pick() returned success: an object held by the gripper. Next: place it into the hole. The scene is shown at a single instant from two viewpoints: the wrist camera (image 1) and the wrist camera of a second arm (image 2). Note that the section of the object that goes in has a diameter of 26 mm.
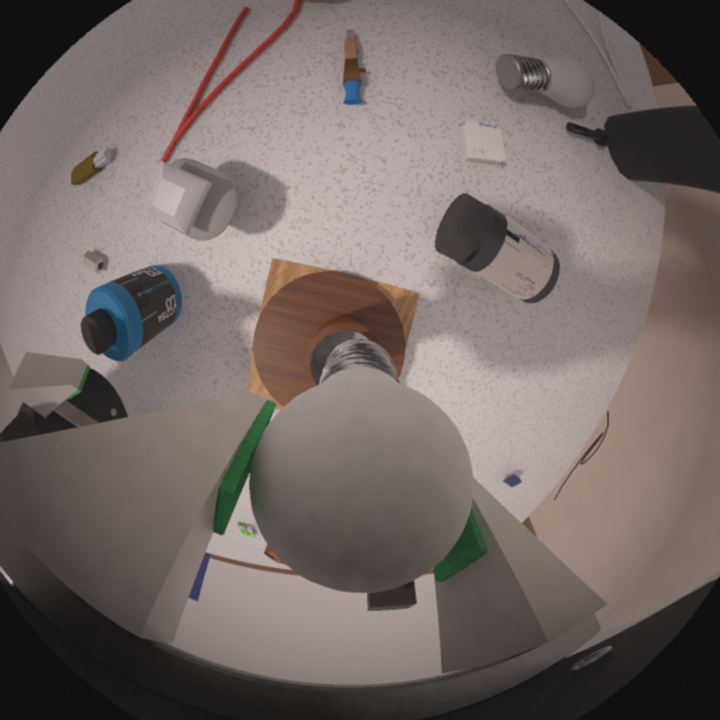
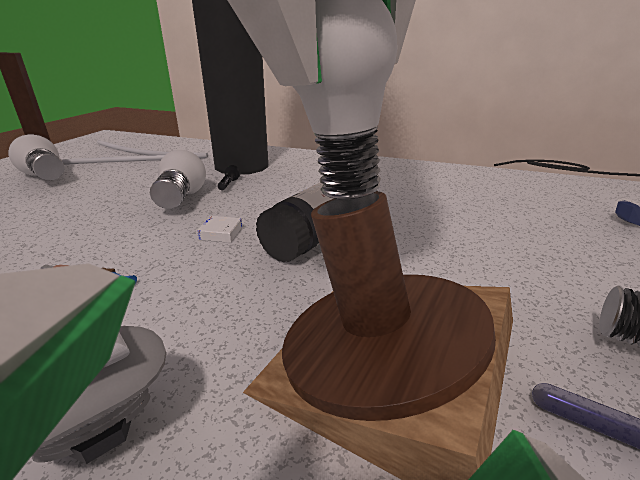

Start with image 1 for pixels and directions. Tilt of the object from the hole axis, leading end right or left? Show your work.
Leading end at (359, 371)
50 mm back along its center line: (361, 473)
If it were straight, that would be at (384, 438)
The difference has a component of 21.3 px left
At about 5.19 px/mm, that's 21.3 / 5.19 = 4.1 mm
Its rear end leans asin(4.1 / 50) = 5° that way, so its leading end points right
=> Right
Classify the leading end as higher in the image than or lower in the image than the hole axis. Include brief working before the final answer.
Leading end at (359, 371), hole at (345, 365)
Gap along the axis ≈ 4.8 mm
Pushed straight in, it lands at (358, 368)
Its miss has a component of 3.4 px down in the image
Scale that way ≈ 2.56 px/mm
Offset = 3.4 / 2.56 = 1.3 mm
=> Lower
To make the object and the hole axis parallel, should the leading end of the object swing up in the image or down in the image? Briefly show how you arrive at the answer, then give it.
Leading end at (359, 371)
50 mm back along its center line: (361, 473)
If it were straight, that would be at (384, 438)
The difference has a component of 36.9 px down in the image
At about 4.3 px/mm, that's 36.9 / 4.3 = 8.6 mm
Its rear end leans asin(8.6 / 50) = 10° that way, so its leading end points up in the image
=> Down
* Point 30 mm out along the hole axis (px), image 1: (349, 390)
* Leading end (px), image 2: (350, 188)
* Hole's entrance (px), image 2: (347, 203)
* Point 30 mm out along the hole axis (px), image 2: (330, 132)
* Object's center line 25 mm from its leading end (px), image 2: (345, 129)
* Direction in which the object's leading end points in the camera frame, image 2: [0.12, 0.88, 0.46]
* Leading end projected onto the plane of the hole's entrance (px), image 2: (353, 199)
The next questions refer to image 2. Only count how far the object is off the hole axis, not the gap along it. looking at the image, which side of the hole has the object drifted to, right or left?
right
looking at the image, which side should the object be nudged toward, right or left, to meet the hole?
left
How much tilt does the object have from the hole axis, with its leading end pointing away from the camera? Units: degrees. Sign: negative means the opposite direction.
7
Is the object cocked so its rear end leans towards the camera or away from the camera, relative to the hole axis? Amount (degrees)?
7° towards
